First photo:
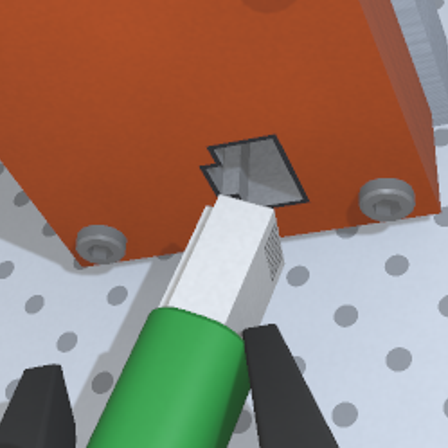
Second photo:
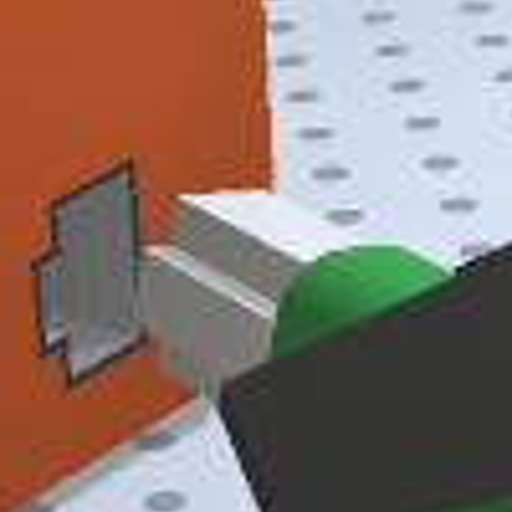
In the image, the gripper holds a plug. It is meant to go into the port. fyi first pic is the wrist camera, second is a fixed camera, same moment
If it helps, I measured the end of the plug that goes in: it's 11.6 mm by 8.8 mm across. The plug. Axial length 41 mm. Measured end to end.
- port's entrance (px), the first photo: (259, 174)
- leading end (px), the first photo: (253, 228)
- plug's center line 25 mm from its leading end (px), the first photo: (167, 426)
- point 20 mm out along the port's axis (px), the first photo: (253, 320)
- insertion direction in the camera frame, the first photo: [0.10, -0.70, 0.71]
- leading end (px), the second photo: (208, 278)
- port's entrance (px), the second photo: (99, 274)
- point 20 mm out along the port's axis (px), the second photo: (348, 341)
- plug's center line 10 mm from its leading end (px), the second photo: (296, 327)
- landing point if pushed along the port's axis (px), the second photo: (99, 249)
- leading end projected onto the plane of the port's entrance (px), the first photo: (256, 165)
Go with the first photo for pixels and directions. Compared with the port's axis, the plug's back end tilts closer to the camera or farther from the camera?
farther
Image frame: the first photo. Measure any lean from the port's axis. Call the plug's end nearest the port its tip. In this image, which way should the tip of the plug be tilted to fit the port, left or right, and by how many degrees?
Left, 19 degrees
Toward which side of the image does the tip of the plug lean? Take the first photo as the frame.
Right
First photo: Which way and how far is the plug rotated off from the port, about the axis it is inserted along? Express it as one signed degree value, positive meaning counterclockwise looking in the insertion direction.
-12°
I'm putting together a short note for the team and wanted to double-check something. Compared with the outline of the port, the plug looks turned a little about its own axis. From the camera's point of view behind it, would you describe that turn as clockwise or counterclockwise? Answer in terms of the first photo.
Clockwise
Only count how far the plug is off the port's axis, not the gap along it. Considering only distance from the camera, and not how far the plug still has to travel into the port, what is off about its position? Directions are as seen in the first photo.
It is too close to the camera
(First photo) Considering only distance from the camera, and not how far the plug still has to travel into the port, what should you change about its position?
Move it farther from the camera
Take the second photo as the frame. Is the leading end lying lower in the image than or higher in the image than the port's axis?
higher
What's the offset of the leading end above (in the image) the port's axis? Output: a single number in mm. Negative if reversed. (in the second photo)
2
